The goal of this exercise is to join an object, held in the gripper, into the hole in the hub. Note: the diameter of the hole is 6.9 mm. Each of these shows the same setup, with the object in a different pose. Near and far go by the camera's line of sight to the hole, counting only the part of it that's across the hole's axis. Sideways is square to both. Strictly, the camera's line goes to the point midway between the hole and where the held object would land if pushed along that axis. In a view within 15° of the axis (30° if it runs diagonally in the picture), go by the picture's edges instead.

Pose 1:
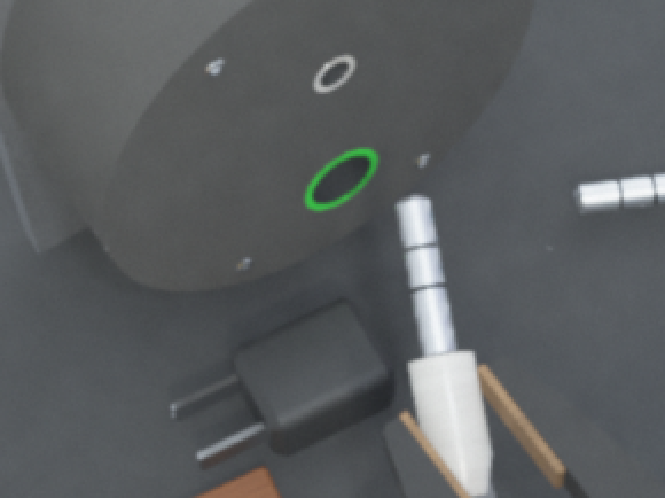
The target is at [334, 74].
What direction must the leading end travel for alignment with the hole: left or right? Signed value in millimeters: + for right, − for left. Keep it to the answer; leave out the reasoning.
3
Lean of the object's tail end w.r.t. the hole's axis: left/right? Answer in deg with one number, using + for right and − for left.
-27.6
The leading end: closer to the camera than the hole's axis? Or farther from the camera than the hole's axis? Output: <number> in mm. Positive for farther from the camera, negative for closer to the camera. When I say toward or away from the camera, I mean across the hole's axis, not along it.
-4

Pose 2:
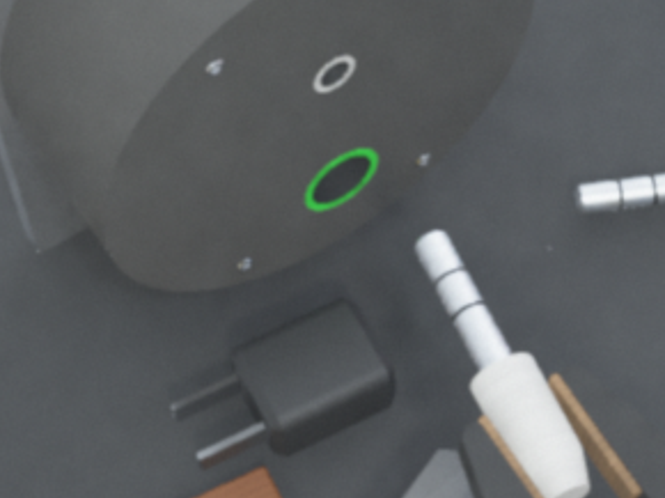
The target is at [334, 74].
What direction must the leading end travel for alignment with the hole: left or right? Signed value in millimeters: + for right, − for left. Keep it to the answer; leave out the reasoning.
5
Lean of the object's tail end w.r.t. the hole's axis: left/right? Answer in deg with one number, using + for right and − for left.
-8.7
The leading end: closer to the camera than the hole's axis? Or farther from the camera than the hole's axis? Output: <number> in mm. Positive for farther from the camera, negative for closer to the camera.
-8

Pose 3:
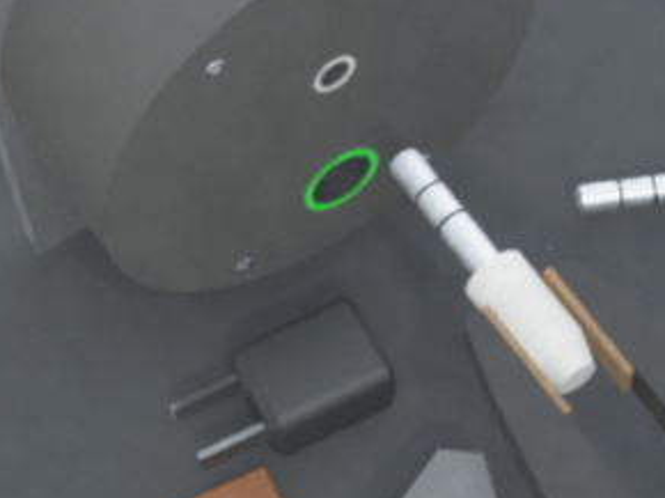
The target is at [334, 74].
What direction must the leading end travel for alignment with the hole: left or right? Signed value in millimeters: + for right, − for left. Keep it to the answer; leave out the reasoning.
0
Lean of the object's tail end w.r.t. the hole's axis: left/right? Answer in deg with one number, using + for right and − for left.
0.0
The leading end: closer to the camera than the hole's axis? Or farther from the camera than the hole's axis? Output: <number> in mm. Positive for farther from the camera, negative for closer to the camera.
0

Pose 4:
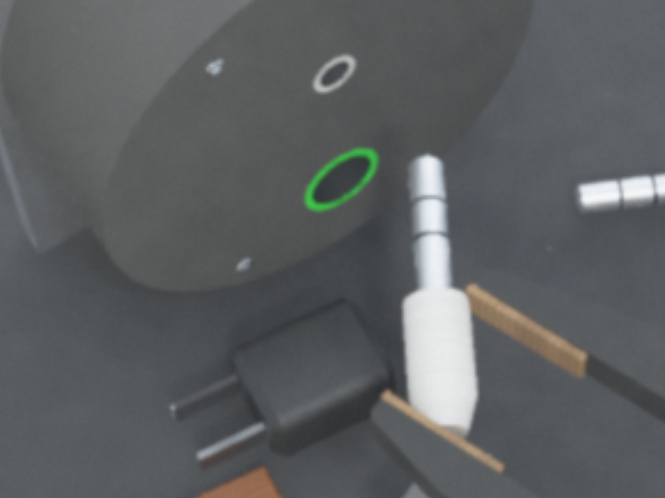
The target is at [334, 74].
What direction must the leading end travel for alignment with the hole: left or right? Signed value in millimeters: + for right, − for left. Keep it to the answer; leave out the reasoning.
-3
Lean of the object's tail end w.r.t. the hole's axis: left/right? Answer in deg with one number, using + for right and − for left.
-28.9

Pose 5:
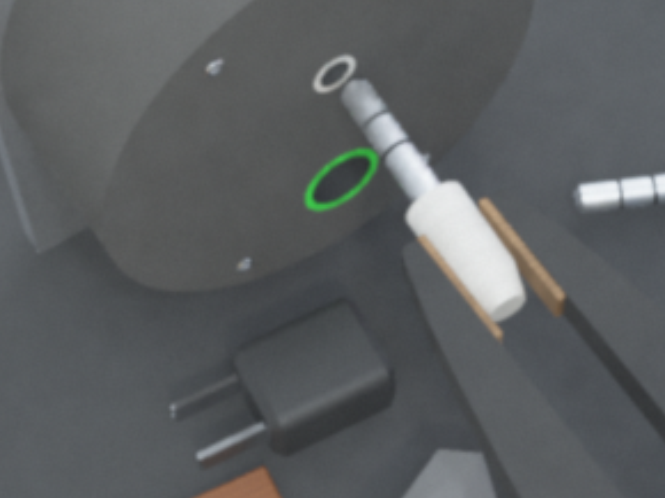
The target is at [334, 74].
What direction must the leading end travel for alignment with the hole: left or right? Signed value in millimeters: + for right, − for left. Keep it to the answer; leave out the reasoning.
-1
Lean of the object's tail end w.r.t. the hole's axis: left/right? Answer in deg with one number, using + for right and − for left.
-3.1
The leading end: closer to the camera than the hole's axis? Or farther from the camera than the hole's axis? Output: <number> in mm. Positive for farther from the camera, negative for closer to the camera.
4

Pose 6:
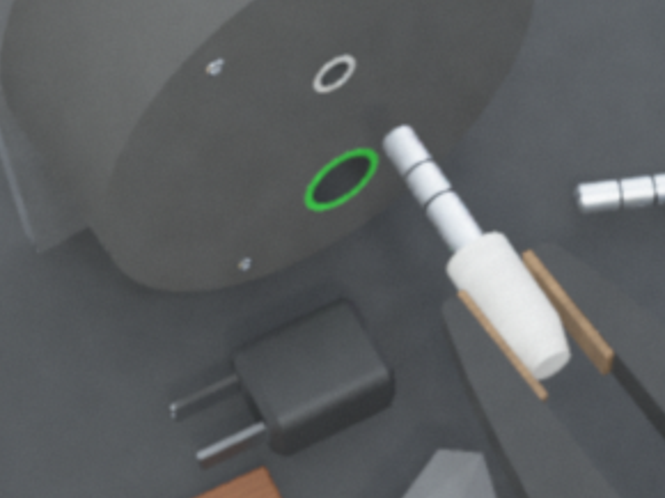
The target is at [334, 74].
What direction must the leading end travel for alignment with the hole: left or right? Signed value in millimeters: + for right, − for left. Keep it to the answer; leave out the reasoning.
-2
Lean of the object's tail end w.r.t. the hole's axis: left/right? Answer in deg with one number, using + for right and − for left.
-4.0
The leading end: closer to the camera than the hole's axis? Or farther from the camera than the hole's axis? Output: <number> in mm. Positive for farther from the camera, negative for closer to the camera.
-4

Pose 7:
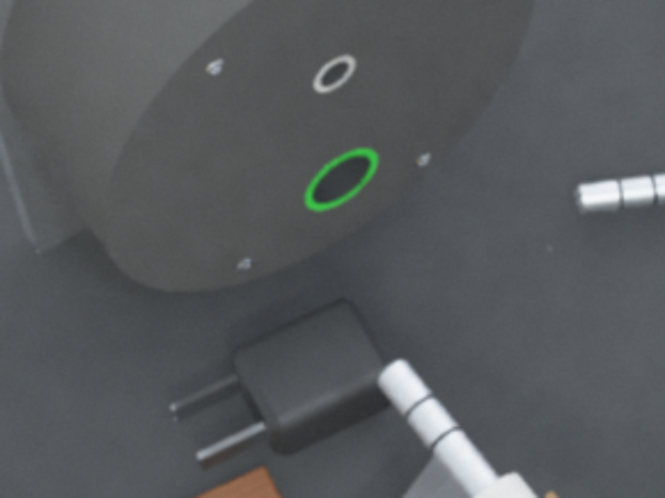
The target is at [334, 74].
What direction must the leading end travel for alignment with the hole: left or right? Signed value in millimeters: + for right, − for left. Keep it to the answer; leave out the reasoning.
25
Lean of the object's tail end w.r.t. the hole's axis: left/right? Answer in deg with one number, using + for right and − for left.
1.5
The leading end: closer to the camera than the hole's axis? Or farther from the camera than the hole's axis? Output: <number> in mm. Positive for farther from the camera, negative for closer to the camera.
-10

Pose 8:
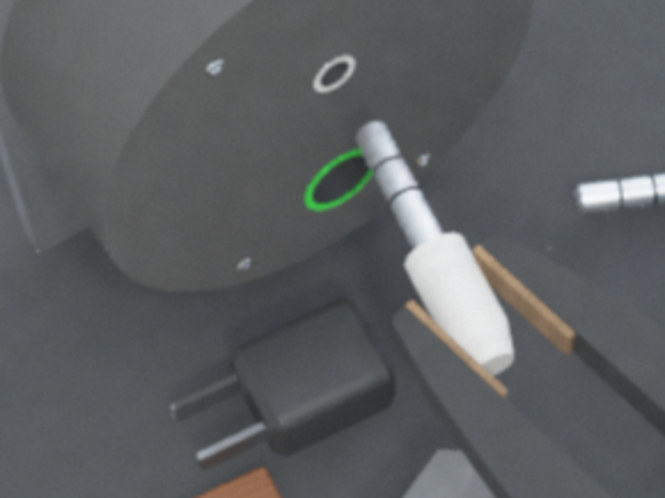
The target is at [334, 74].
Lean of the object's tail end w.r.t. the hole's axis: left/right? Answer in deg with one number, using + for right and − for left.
-9.1
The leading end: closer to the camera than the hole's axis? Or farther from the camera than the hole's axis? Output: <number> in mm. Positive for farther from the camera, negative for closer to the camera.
5
